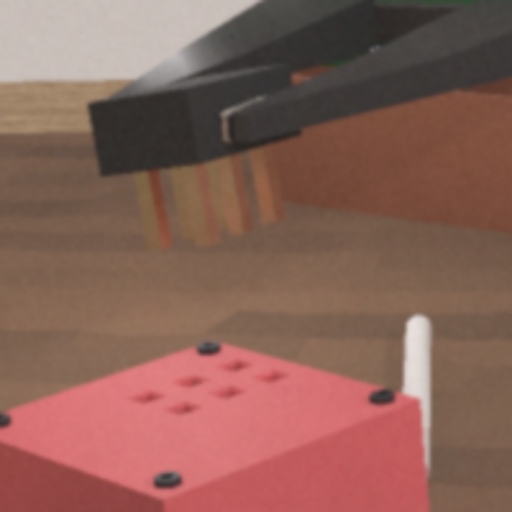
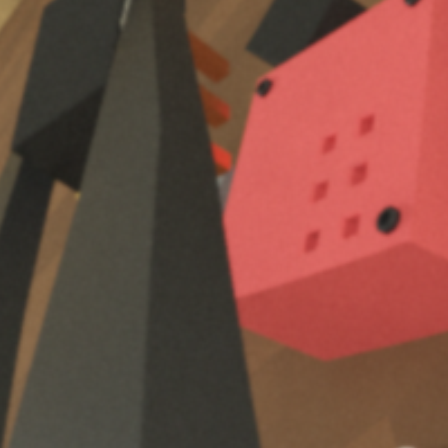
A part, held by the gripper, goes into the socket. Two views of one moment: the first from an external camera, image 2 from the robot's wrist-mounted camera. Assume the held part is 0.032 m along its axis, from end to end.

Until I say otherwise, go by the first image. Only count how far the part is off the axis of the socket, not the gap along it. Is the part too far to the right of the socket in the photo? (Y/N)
Y

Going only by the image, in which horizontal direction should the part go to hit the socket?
Leftward

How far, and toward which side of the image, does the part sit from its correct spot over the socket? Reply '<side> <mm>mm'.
right 4.8mm

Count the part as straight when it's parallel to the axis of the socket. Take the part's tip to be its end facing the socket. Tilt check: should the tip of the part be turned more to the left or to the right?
left

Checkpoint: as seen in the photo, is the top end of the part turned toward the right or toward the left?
left

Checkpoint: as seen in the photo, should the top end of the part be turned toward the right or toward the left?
right

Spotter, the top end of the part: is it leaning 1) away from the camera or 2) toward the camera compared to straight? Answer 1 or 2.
1
